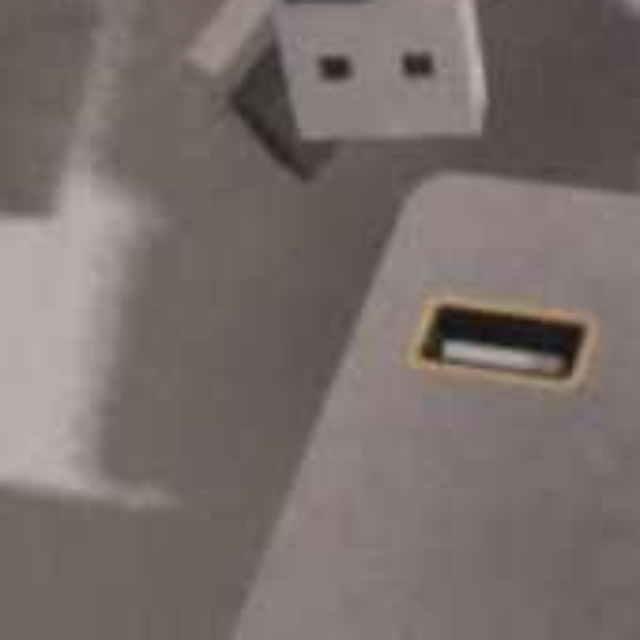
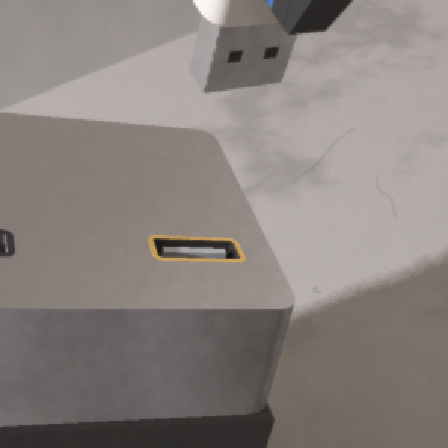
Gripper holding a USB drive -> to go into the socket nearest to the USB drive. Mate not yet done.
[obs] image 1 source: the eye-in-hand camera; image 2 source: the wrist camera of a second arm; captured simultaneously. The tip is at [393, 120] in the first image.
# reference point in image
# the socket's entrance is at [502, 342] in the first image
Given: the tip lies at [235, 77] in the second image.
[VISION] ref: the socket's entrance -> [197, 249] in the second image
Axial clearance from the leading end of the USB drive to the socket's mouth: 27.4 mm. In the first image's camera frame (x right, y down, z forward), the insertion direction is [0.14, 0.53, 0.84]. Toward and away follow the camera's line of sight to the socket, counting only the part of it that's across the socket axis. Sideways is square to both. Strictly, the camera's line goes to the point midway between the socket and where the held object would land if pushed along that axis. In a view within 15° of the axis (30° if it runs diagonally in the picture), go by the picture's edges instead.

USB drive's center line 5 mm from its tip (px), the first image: [382, 56]
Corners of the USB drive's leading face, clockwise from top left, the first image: [308, 103], [487, 98], [480, 137], [298, 142]
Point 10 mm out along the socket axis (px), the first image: [470, 270]
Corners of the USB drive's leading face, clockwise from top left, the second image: [187, 70], [266, 61], [281, 84], [202, 94]
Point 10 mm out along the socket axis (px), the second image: [207, 191]
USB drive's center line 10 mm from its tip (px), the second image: [253, 14]
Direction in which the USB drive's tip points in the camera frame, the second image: [-0.31, 0.53, 0.79]
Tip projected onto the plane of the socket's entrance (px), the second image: [202, 250]
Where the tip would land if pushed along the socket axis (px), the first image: [493, 337]
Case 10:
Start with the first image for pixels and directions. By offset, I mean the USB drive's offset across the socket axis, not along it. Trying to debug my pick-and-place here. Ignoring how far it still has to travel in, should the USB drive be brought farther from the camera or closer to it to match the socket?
Closer
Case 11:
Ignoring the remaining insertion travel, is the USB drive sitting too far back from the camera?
Yes.
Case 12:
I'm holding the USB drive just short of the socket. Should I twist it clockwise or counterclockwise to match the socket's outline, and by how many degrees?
Clockwise, 15.9 degrees.
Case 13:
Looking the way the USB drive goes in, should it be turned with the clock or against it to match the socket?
With it
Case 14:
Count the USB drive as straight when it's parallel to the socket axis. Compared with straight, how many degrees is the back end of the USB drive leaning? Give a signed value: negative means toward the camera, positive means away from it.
+13.0°
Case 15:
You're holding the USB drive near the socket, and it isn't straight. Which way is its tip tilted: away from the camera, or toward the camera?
toward
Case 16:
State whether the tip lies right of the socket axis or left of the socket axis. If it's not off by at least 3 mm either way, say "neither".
neither
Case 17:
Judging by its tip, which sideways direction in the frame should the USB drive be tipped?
Right
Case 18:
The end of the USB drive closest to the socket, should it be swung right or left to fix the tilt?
It should be swung right.
